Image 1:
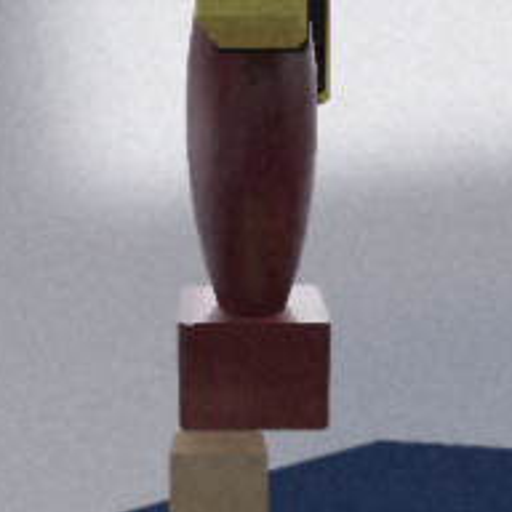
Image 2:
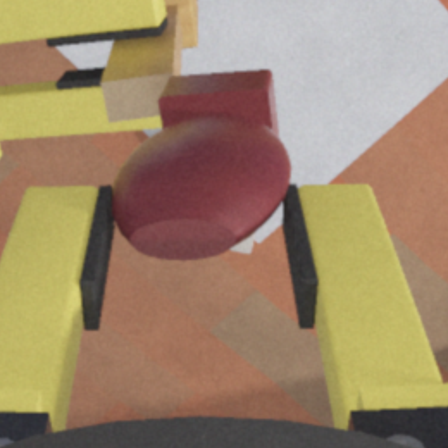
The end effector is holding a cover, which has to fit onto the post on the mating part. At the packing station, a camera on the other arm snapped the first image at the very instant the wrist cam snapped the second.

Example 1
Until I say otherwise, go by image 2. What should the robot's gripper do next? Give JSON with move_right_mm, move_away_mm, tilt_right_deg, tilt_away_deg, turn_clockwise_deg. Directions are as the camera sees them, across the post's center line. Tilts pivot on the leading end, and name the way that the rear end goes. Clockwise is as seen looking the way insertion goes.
{"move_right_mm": -18.9, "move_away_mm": -0.6, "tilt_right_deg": 9, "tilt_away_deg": -1, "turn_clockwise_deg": 0}

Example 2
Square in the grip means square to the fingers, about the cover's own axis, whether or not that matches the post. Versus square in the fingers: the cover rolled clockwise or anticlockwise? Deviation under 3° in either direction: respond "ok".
anticlockwise
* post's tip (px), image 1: (218, 441)
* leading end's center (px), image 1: (252, 403)
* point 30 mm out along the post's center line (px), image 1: (218, 161)
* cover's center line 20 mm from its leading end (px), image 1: (251, 241)
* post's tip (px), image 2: (140, 98)
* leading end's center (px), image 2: (224, 107)
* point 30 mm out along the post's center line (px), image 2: (131, 155)
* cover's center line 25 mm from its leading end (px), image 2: (208, 156)
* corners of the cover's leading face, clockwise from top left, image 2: (167, 75), (272, 67), (279, 138), (178, 144)
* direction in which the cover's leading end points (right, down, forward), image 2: [0.16, -0.49, 0.86]
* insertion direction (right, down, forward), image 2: [0.01, -0.49, 0.87]
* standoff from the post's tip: 2 mm
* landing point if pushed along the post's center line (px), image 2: (224, 103)
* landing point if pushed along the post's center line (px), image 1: (252, 419)
